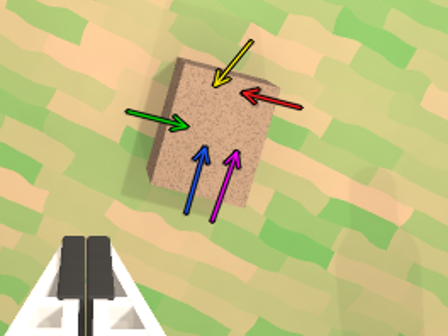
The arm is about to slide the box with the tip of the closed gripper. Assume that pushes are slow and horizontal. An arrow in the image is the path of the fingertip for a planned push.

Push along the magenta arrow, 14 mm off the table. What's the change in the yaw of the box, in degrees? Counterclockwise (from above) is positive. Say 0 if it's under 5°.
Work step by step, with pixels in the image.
The push goes from (212, 221) to (236, 152).
In the image, it goes mostly up.
The center of mass is at (210, 130).
The push's line passes right of the center of mass.
Pushing up, right of the center of mass, turns it counterclockwise.
Answer: 26
